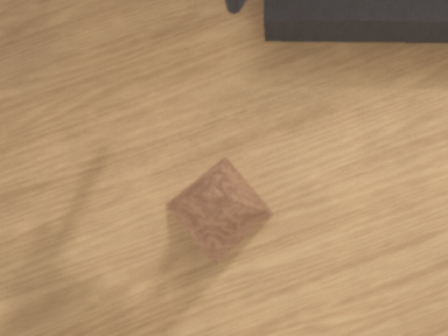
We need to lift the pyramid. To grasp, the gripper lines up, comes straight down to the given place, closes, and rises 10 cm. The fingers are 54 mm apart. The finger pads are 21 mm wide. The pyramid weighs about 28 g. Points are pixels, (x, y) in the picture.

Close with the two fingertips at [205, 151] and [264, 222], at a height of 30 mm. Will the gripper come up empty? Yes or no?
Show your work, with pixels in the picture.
Way in: clear.
The fingers overlap it by 22 mm from their tips.
Width at the pads: 23 mm
Once gripped, the pads press on it about 20° from head-on.
Weight: about 28 g
Center of mass: [217, 205], 8 mm horizontally from the middle of where it's gripped
The pads can hold that.
Answer: No
